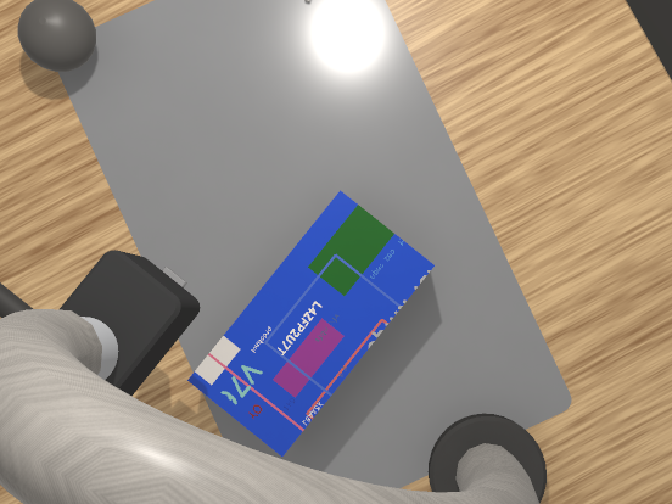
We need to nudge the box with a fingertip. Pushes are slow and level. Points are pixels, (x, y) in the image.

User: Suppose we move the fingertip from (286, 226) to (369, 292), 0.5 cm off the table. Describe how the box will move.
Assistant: It slides, and turns clockwise by about 35° (seen from above).
